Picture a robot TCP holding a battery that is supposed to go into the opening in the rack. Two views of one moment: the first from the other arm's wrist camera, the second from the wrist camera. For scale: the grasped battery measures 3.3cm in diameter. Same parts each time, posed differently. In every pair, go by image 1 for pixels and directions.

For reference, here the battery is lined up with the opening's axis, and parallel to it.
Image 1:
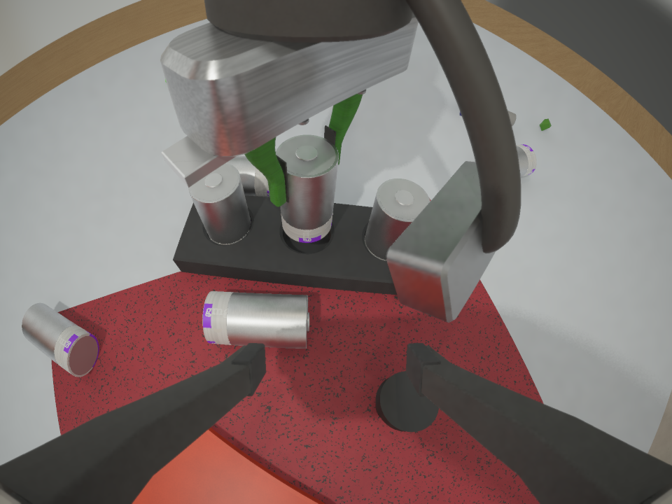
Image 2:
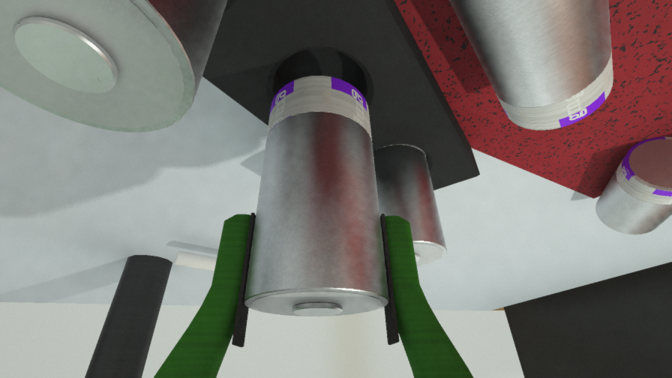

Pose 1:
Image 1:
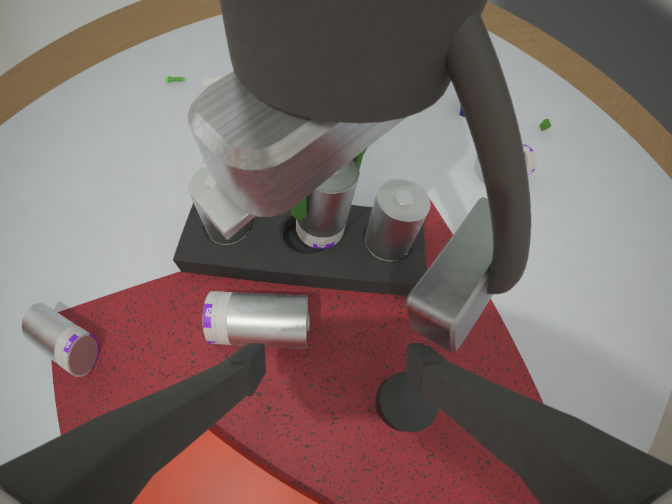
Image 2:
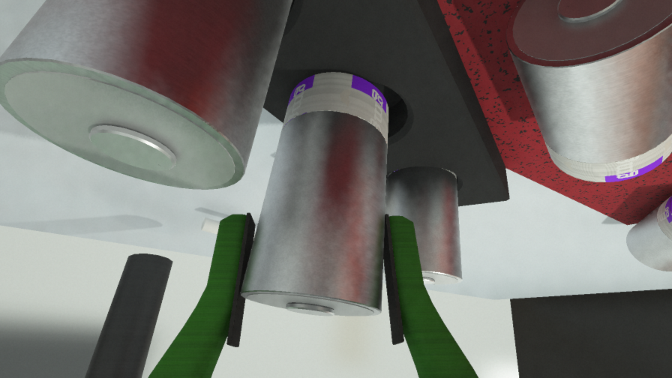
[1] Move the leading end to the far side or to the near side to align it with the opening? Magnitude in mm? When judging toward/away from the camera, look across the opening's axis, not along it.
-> 1 mm to the near side

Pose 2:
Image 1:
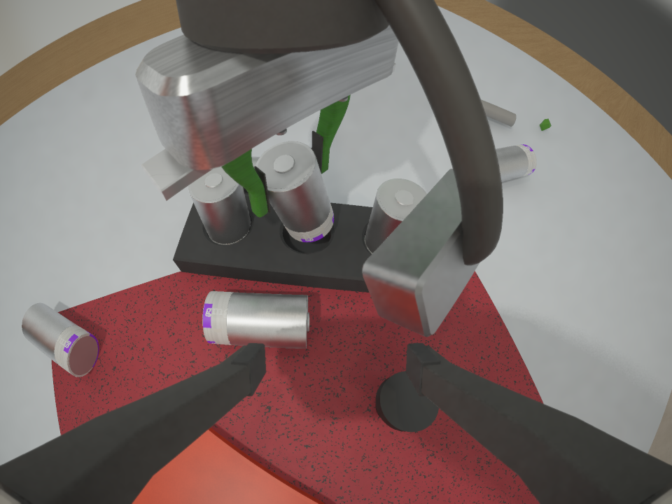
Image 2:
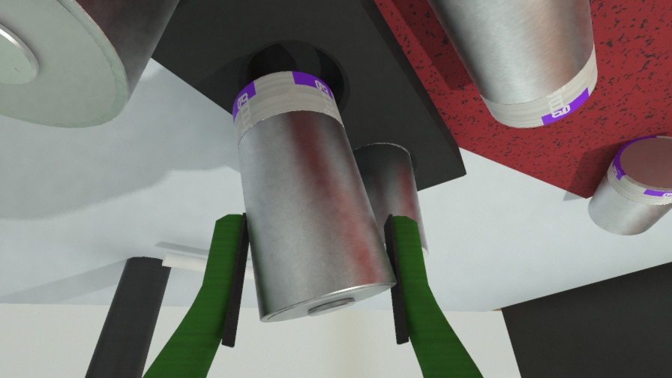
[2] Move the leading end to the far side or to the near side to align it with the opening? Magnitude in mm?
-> 2 mm to the near side

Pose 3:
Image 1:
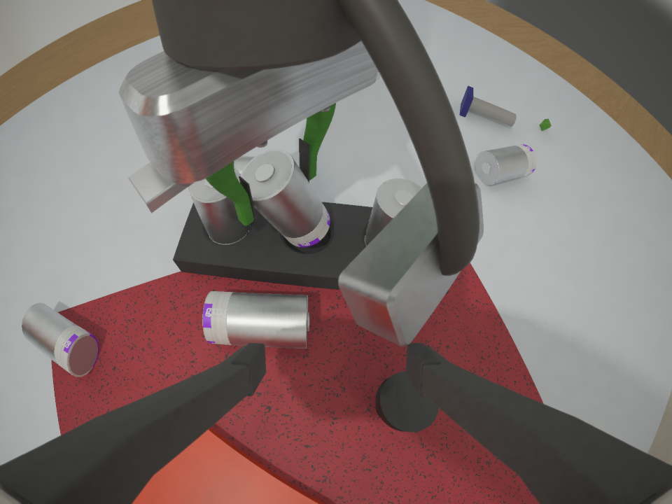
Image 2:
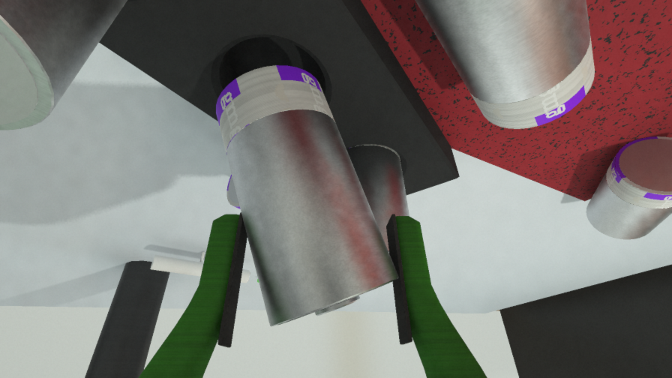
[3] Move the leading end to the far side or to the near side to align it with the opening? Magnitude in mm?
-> 0 mm

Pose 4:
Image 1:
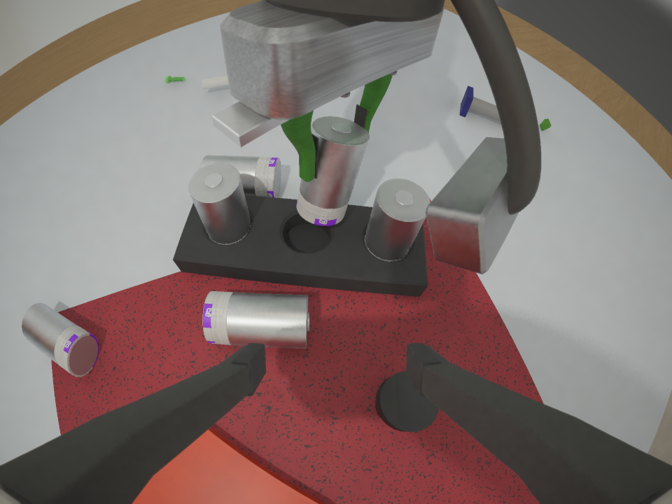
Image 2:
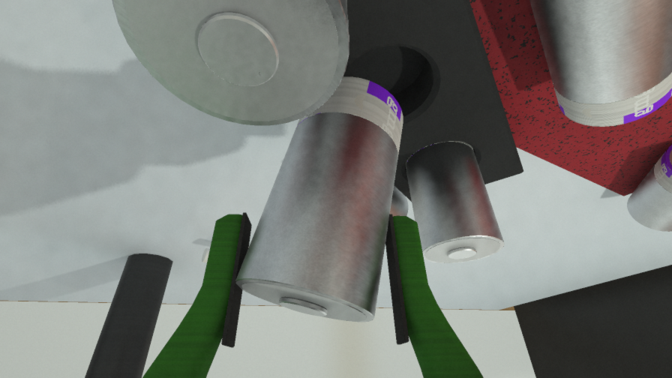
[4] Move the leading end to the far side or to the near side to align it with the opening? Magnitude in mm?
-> 9 mm to the near side
